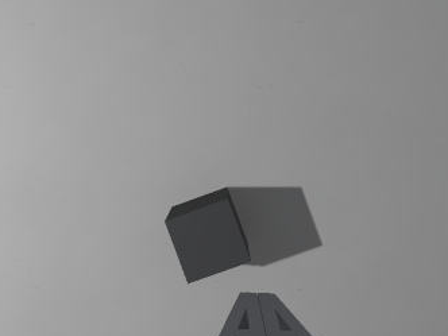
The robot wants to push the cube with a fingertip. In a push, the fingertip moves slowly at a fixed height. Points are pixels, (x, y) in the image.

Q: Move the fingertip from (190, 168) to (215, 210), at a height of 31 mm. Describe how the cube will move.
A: It slides, and turns clockwise by about 20° (seen from above).
